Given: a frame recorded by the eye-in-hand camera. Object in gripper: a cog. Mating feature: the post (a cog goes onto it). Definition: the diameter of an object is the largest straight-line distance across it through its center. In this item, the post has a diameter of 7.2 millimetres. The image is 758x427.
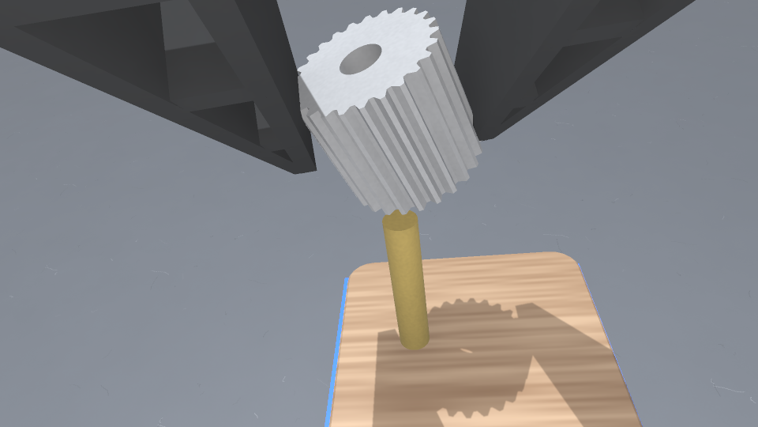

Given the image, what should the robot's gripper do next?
Tilt the cog's upper end 18° right and 11° farther from the camera, pivoting on its bottom. Shift the cog 4.2 mm left and 1.3 mm closer to the camera. Then guide it straight on.
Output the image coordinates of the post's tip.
(399, 219)
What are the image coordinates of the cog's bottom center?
(415, 160)
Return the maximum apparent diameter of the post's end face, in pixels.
36 px
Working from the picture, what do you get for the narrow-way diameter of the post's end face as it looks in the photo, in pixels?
22 px
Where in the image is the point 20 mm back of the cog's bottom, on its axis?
(369, 76)
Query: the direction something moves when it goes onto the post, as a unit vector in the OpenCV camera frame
[0.12, 0.80, 0.59]
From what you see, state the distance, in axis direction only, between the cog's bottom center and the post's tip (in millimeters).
12.6 mm
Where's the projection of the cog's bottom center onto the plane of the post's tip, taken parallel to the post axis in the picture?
(420, 213)
